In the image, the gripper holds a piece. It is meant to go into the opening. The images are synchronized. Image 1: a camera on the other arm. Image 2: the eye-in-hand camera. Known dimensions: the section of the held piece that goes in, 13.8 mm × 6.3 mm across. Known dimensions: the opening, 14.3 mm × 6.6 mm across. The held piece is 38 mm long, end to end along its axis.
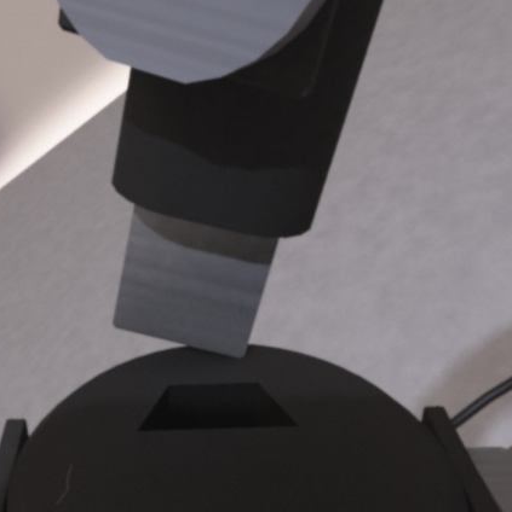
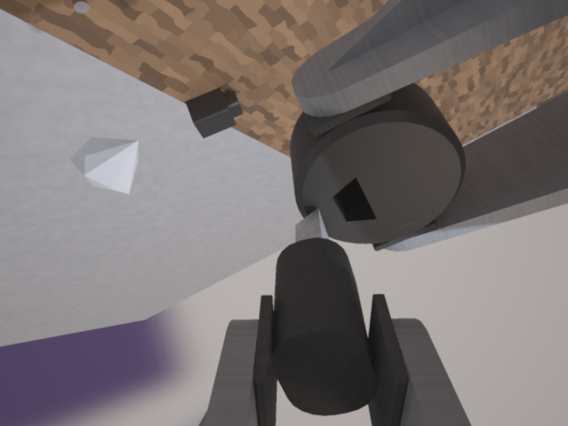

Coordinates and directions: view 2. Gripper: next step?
Swing the piece's back end 13 degrees away from the camera, pivoting on its tip. Twist it 8 degrees counterclockwise, as seen from its back end. Shift the piece 10.2 mm right and 5.5 mm towards the camera. Then guide it straight in.
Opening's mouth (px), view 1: (215, 405)
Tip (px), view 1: (180, 327)
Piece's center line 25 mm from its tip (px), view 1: (235, 100)
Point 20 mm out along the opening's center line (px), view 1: (213, 204)
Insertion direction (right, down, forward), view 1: [0.04, 0.90, 0.43]
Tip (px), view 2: (313, 234)
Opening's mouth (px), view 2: (353, 204)
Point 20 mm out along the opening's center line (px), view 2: (372, 275)
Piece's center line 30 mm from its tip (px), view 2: (321, 333)
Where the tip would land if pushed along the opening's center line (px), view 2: (312, 229)
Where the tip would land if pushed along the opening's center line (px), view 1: (181, 340)
